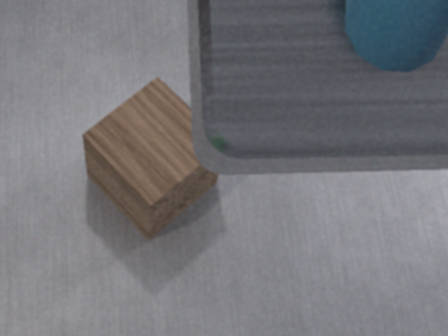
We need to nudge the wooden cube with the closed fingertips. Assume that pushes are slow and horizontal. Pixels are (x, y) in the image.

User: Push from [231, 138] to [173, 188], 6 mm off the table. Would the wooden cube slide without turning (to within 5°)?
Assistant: No
